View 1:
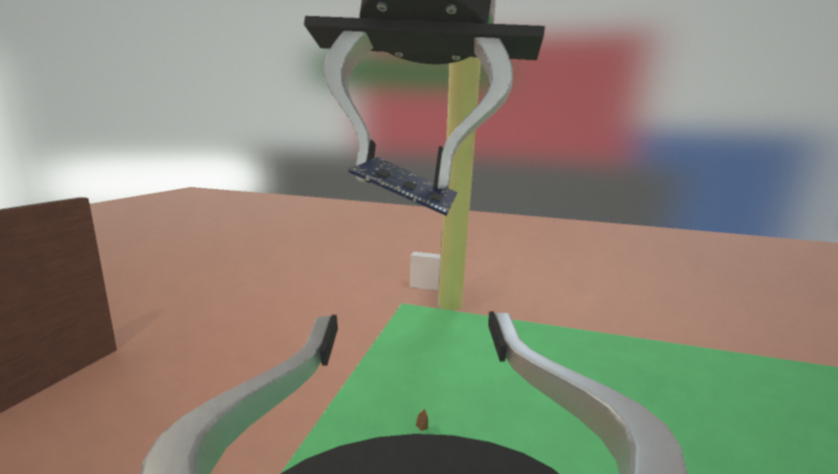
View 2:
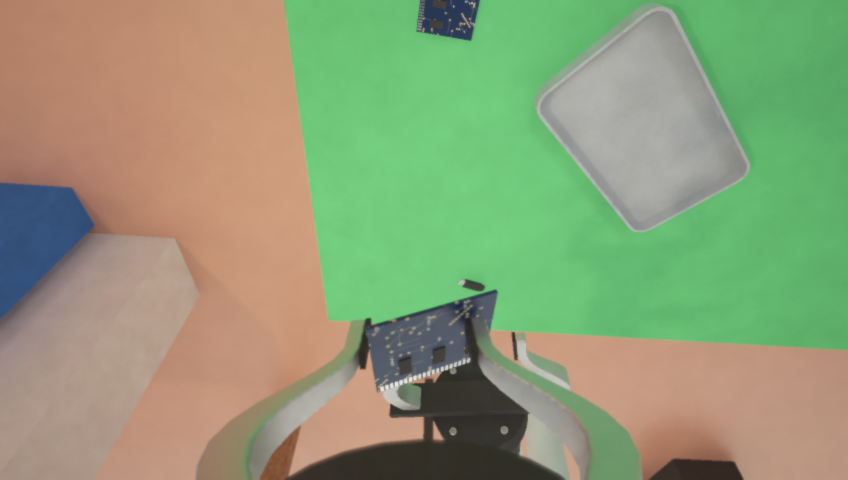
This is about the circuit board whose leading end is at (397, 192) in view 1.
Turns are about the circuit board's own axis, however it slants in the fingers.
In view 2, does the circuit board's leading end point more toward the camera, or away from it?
Away

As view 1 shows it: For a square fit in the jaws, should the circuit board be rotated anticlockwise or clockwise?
Anticlockwise

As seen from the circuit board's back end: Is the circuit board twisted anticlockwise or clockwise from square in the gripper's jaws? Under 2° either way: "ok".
Anticlockwise

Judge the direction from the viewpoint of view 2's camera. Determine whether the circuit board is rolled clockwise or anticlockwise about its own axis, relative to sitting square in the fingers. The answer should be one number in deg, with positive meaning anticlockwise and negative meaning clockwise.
18
